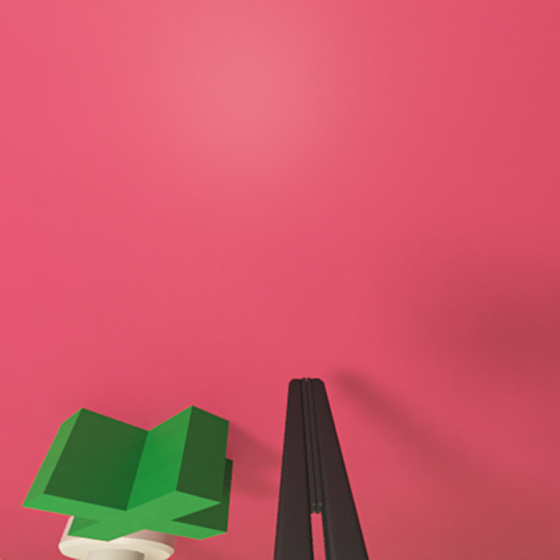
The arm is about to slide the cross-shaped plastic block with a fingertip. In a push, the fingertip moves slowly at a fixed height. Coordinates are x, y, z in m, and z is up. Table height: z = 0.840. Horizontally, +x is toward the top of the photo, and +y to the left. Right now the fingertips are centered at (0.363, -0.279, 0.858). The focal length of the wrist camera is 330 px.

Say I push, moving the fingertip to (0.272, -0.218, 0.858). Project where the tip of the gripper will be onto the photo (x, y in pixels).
(176, 482)

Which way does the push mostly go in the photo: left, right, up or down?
left

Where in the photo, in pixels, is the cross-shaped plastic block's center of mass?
(146, 479)

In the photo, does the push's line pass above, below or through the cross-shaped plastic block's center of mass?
Below it

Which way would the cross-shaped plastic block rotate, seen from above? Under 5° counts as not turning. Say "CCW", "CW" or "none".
CW

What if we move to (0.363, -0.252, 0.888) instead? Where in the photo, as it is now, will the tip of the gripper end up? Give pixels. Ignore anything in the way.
(210, 489)
